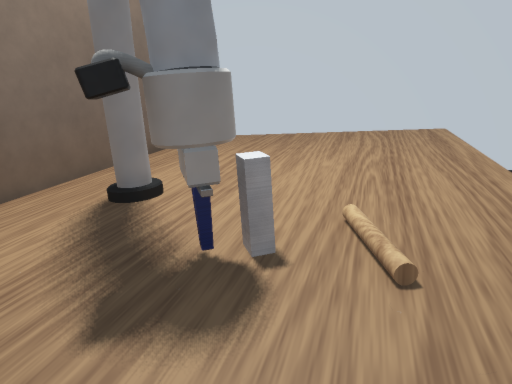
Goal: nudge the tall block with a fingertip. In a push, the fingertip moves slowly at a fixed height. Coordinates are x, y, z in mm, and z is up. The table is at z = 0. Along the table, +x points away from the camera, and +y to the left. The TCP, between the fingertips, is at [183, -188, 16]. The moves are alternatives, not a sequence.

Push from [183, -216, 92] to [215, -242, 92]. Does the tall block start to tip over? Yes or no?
Yes

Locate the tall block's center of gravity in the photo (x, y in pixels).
[255, 203]

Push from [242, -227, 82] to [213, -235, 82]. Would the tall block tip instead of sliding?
Yes

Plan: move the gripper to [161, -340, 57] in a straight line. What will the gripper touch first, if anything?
The tall block

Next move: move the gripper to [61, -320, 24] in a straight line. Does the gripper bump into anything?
No.
